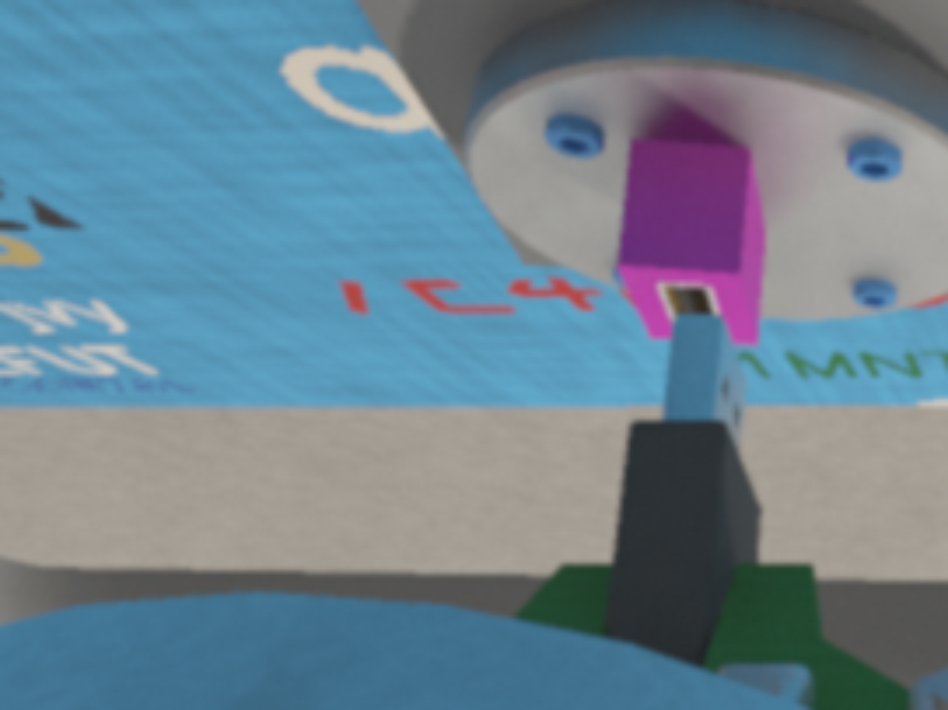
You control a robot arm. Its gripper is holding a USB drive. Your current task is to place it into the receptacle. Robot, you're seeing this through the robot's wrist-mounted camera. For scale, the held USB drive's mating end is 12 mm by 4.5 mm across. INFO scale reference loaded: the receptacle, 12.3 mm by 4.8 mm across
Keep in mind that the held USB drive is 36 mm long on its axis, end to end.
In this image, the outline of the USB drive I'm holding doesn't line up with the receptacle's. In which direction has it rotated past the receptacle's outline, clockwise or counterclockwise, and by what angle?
Counterclockwise, 5°.

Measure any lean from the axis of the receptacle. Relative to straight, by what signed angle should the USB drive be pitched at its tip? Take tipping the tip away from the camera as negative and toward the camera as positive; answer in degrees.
+10°

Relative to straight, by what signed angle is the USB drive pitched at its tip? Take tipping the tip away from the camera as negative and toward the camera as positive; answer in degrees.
-10°

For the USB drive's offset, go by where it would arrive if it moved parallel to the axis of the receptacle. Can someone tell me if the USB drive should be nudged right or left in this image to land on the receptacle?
It should be nudged left.

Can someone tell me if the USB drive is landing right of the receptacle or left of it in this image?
It's landing right of it.

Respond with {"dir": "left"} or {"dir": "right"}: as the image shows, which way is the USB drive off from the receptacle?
{"dir": "right"}

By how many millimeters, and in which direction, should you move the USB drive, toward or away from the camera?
22.2 mm away from the camera
